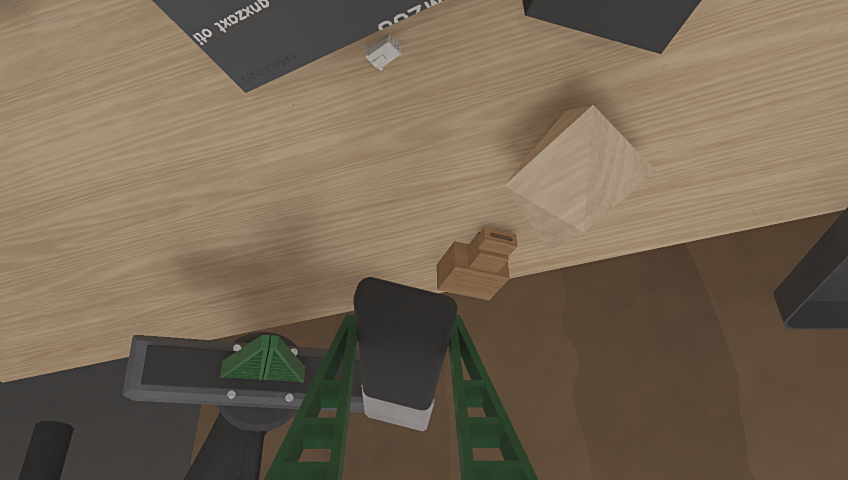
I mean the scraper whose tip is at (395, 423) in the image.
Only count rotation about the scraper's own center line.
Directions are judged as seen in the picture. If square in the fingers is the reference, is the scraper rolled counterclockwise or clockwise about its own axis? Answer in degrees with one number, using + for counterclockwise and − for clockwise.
-14
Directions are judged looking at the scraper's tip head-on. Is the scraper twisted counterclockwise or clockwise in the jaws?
counterclockwise
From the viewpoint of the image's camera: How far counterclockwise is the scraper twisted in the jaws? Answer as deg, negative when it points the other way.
-14
